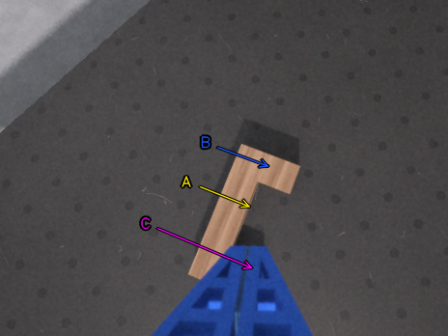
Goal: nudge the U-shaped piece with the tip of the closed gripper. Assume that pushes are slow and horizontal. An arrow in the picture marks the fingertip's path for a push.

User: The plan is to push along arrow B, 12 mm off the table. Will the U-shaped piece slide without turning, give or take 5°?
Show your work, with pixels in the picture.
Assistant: The push goes from (217, 147) to (267, 166).
In the picture, it goes mostly right.
The center of mass is at (241, 215).
The push's line passes above the center of mass.
Pushing right, above the center of mass, turns it clockwise.
Answer: No.
